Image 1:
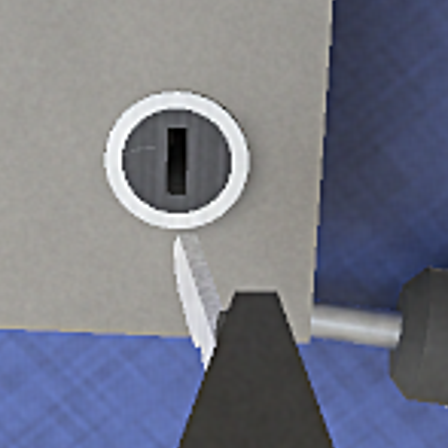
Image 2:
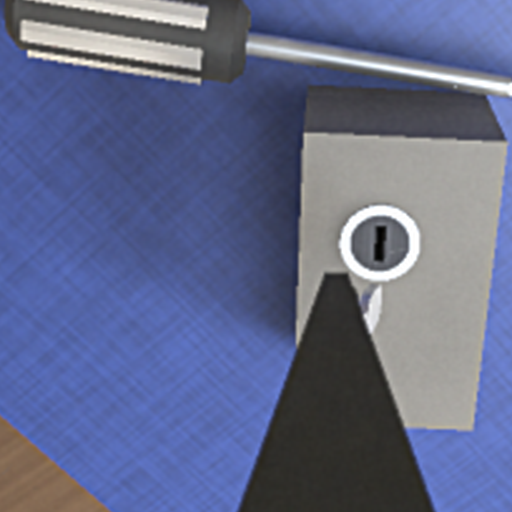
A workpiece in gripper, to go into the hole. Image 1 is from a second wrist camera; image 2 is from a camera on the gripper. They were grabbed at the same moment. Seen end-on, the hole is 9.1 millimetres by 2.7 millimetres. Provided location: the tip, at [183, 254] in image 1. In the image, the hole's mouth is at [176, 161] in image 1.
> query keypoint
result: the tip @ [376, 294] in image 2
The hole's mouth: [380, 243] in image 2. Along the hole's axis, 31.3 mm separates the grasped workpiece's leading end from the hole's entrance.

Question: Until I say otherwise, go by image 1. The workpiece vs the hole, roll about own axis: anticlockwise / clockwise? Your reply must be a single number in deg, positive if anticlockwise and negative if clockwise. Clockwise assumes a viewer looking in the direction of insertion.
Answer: 3
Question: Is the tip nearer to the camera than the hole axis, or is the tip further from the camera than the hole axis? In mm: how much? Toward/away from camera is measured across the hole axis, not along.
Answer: 0.4 mm further
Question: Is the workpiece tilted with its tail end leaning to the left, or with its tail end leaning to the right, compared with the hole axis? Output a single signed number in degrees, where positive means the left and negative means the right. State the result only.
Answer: -11
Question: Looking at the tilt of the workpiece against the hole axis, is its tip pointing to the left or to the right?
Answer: Left
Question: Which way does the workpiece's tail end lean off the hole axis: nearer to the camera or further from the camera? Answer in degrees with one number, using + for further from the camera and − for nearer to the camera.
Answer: 5
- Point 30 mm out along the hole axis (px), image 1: [168, 245]
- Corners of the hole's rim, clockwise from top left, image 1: [167, 127], [188, 128], [185, 194], [165, 193]
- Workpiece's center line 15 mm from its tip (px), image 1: [204, 316]
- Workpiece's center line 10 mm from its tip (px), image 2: [369, 309]
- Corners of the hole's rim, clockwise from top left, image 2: [375, 225], [386, 225], [384, 261], [373, 261]
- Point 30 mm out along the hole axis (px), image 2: [384, 294]
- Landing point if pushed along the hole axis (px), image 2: [372, 241]
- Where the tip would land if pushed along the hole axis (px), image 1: [190, 165]
